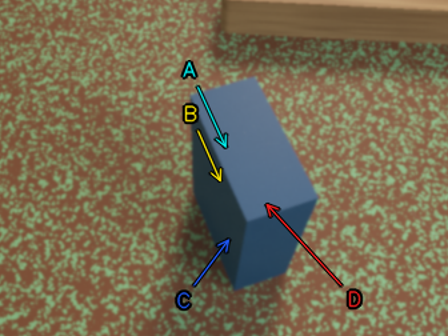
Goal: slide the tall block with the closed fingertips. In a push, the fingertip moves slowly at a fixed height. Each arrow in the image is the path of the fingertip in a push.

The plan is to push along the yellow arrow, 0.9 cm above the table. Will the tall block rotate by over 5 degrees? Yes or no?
No
